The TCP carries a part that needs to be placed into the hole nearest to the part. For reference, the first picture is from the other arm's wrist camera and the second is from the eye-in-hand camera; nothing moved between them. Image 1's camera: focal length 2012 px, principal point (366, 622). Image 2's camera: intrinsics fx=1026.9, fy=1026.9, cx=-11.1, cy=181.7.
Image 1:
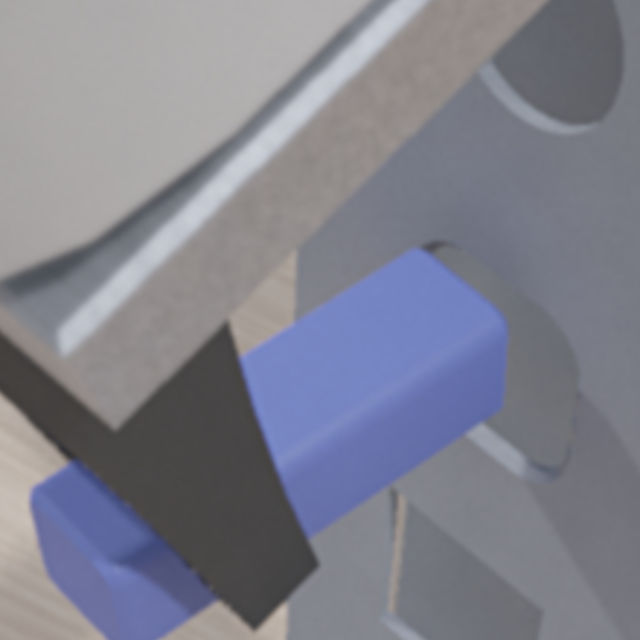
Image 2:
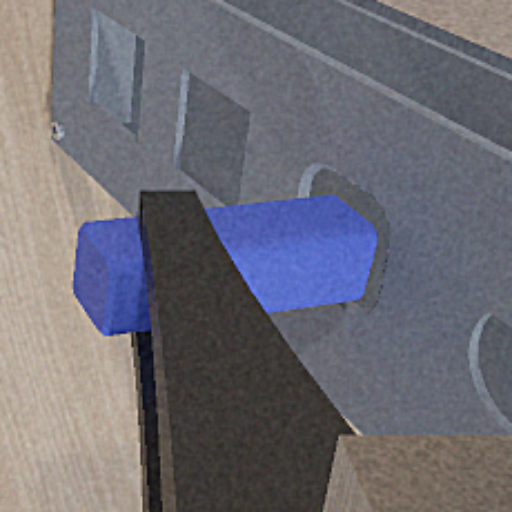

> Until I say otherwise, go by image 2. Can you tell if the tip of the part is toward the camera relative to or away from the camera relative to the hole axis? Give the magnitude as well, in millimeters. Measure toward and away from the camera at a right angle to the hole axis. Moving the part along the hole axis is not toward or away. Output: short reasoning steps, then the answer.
Image 2: tip at (348, 246), hole at (337, 238)
Image 1: tip at (462, 326), hole at (489, 364)
Let g be the gap along the axis, d the offset away from image 2's camera, and s the offset downward in image 2
s ≈ 1.6 mm
In image 2 it looks -1.3 mm out along the axis: 0.8 g + 0.6 d = -1.3
In image 1 it looks -4.5 mm across the axis (down is positive): 0.95 d + 0.32 s = -4.5
Solving: g = 2.3 mm, d = -5.3 mm
Answer: toward, 5.3 mm

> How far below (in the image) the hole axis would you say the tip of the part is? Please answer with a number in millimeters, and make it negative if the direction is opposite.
1.6

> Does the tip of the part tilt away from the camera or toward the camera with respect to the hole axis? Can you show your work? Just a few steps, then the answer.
If it were straight, the part would be seen about 53° from end-on
It's seen about 55° from end-on
Its back end leans 55 - 53 = 2° away from the camera, so its tip points toward the camera
Answer: toward

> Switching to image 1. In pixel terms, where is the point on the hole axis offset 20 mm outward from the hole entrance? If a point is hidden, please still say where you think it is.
(344, 460)

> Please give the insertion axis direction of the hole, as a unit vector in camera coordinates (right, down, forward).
[0.73, -0.52, 0.45]

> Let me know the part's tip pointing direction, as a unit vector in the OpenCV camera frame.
[0.76, -0.54, 0.36]

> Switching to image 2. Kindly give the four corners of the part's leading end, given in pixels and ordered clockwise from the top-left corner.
(334, 195), (379, 232), (362, 297), (319, 258)

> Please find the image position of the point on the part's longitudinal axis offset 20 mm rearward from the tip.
(243, 259)

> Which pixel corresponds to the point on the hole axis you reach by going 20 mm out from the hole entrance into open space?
(240, 262)

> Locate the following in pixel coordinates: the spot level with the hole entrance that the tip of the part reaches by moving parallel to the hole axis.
(359, 243)

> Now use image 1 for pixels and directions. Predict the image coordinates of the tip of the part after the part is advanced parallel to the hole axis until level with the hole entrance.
(479, 316)

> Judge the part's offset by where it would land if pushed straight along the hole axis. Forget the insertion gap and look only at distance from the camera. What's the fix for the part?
Move it away from the camera.
